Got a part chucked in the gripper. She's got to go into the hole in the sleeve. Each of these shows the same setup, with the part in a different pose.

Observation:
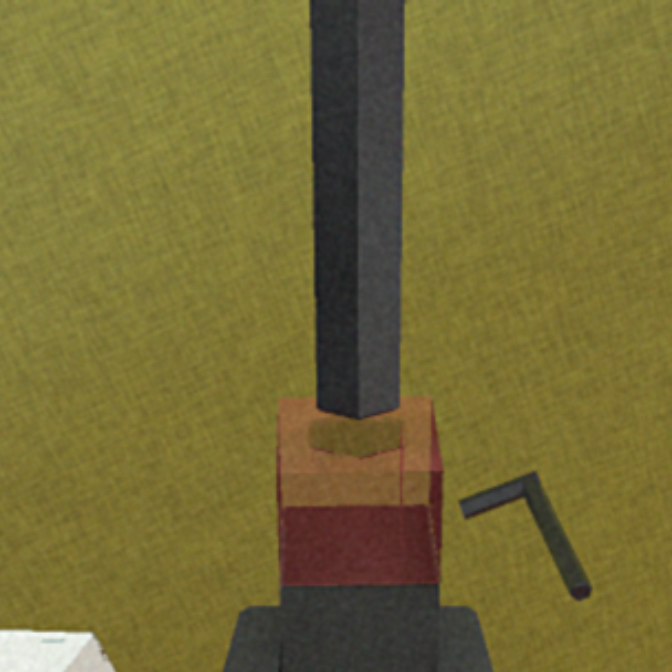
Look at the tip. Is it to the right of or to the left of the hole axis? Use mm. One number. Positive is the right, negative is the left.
0.0
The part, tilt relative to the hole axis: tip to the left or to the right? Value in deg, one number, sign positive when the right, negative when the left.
0
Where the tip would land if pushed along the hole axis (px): [357, 432]

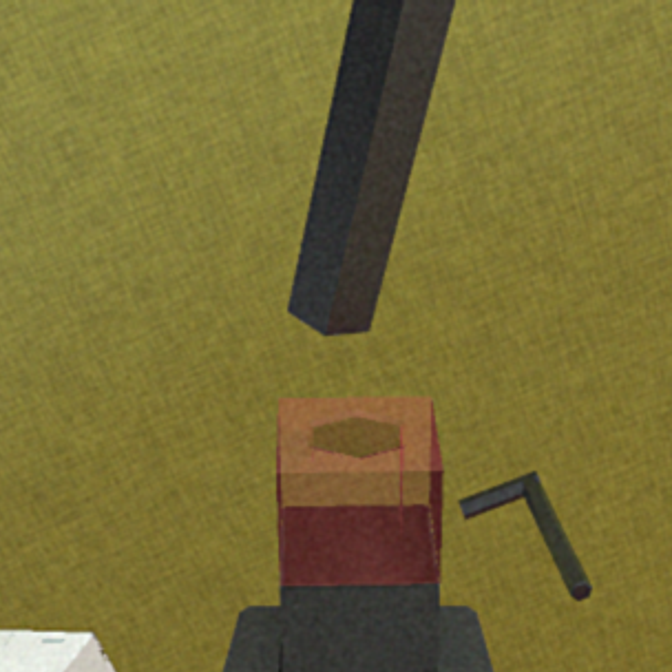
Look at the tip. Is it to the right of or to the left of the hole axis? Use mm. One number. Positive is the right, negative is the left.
-2.2
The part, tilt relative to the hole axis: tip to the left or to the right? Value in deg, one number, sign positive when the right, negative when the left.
-12
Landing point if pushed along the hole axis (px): [331, 425]

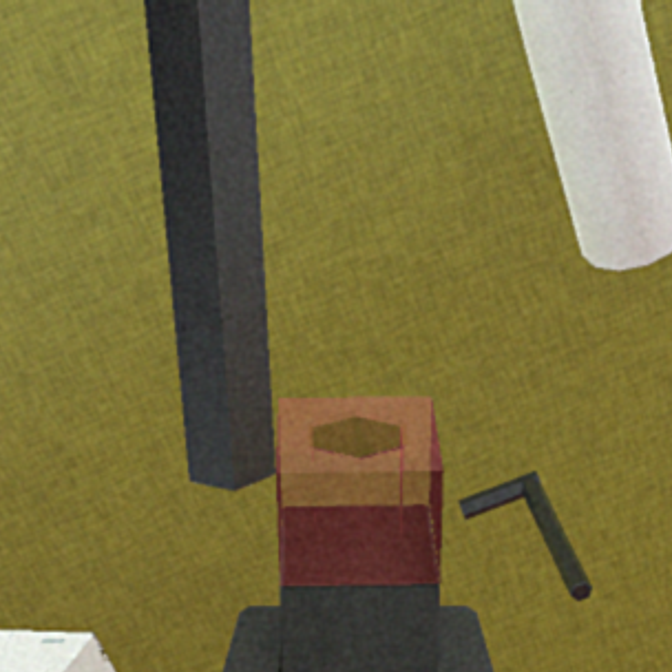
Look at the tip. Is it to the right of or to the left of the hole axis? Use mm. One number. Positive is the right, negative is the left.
-10.5
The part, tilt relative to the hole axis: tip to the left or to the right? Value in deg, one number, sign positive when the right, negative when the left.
1
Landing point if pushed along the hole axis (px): [231, 474]

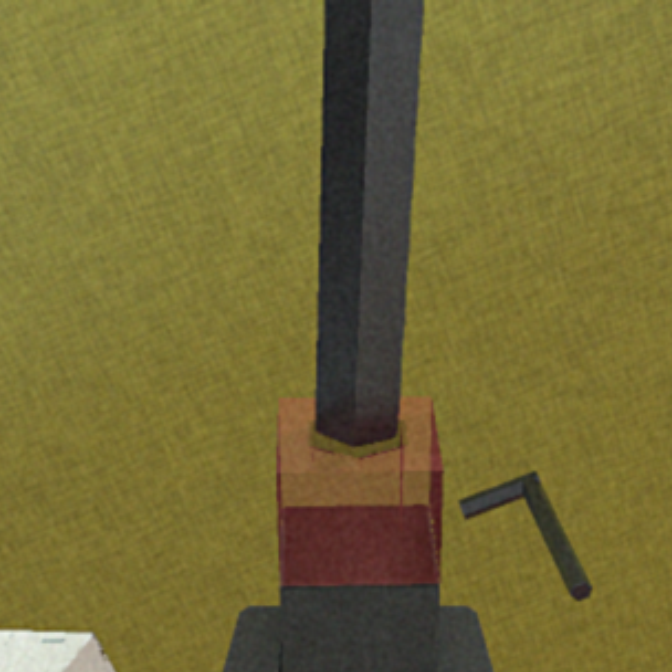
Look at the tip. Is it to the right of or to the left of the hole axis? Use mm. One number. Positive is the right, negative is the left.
0.0
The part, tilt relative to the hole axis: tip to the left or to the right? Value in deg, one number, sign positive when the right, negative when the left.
-2
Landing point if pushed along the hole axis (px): [357, 432]

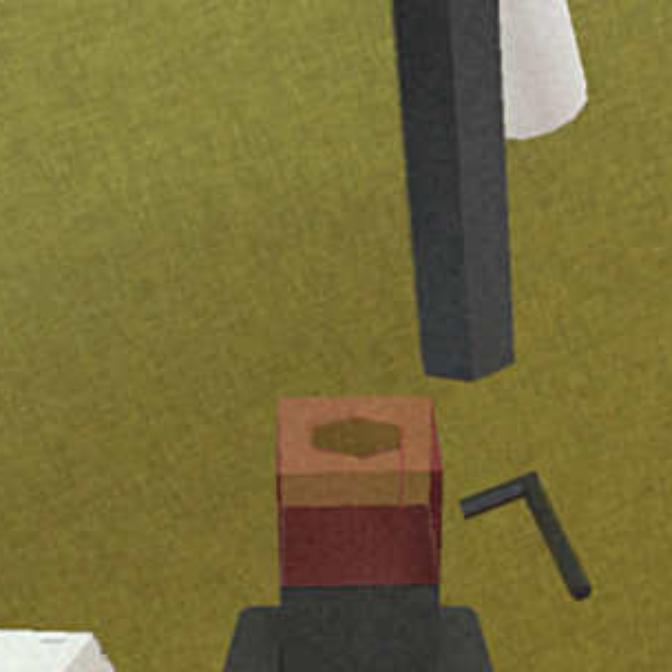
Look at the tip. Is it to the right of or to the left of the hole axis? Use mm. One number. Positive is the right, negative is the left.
8.7
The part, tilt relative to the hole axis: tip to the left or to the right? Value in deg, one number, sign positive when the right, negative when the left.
5
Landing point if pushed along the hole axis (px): [462, 484]

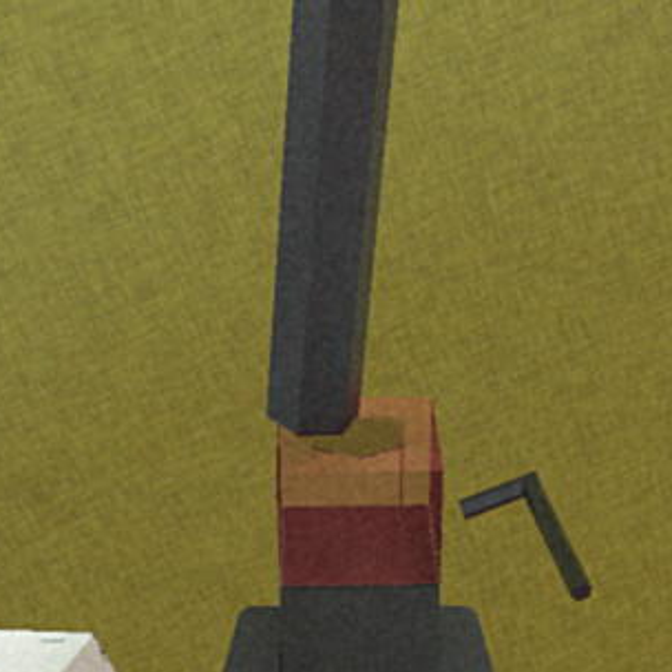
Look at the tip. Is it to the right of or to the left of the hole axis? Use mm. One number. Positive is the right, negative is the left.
-3.8
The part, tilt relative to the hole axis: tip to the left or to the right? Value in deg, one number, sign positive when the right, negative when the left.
-5
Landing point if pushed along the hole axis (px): [312, 434]
